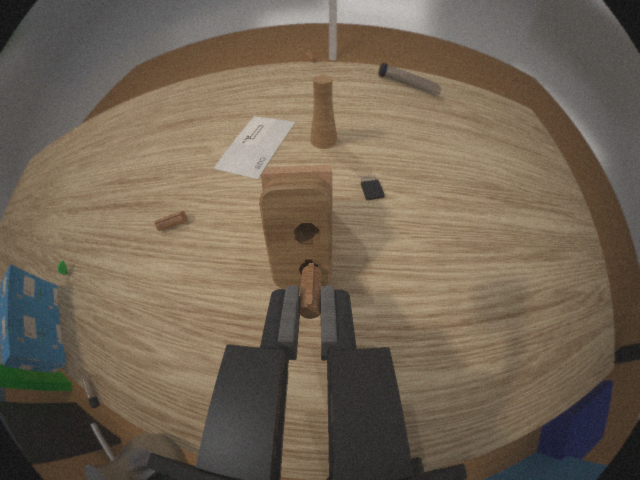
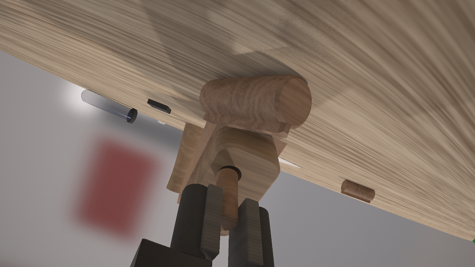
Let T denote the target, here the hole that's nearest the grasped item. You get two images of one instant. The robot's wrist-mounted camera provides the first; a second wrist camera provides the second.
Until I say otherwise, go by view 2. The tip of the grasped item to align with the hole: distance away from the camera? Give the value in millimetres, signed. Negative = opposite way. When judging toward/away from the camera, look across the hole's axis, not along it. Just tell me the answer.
+1

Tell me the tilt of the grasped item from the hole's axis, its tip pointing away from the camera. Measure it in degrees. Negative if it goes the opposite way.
0

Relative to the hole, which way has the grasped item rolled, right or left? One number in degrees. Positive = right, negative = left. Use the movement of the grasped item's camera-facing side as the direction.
+2
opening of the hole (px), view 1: (309, 270)
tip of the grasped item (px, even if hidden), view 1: (311, 272)
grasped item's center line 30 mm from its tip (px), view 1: (309, 310)
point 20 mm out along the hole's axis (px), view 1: (308, 294)
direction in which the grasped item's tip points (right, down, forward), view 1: [0.00, -0.51, 0.86]
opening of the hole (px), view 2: (229, 175)
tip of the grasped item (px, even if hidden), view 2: (227, 175)
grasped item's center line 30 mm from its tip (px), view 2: (225, 221)
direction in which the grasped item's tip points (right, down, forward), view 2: [0.00, -0.52, 0.86]
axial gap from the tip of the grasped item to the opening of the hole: 1 mm
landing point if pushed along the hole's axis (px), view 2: (227, 173)
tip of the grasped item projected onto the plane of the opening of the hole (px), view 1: (311, 270)

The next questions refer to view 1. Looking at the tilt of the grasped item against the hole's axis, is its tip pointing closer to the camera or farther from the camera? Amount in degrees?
0 degrees
